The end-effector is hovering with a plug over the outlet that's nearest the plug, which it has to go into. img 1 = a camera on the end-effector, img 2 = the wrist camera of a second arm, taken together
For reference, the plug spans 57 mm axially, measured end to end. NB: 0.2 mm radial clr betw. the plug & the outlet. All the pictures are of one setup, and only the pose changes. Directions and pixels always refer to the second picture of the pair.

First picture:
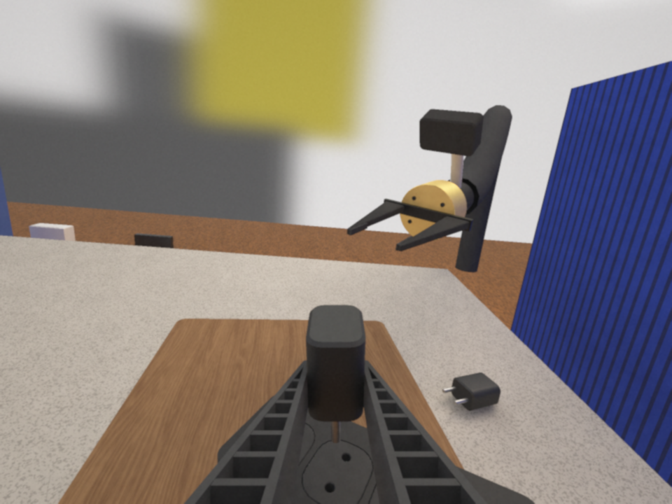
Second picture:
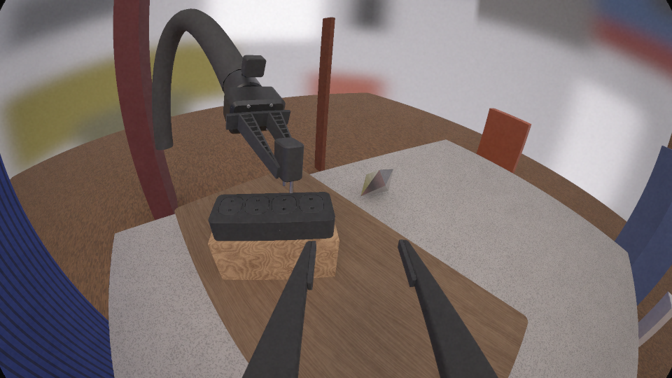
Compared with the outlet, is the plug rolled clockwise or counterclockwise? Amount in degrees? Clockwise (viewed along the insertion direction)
26° counterclockwise
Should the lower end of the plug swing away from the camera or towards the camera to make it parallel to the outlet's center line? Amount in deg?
5° away
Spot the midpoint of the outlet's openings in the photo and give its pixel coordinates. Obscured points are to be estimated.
[284, 204]

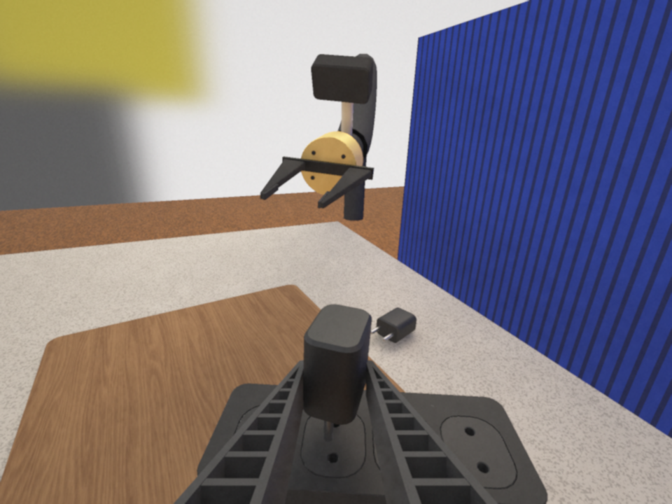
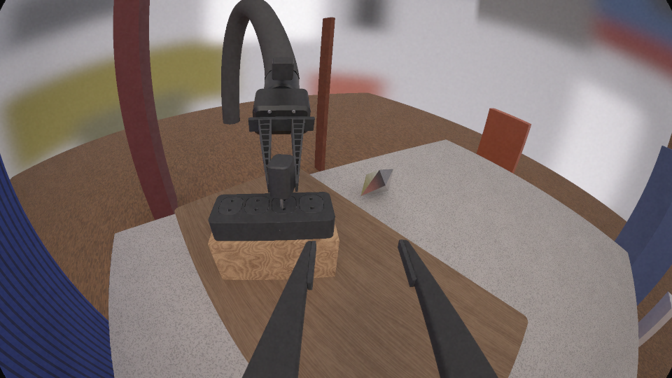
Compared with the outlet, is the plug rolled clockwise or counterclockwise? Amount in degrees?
13° clockwise
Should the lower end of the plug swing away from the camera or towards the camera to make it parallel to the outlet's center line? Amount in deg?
0°
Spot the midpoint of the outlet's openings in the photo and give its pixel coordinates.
[284, 204]
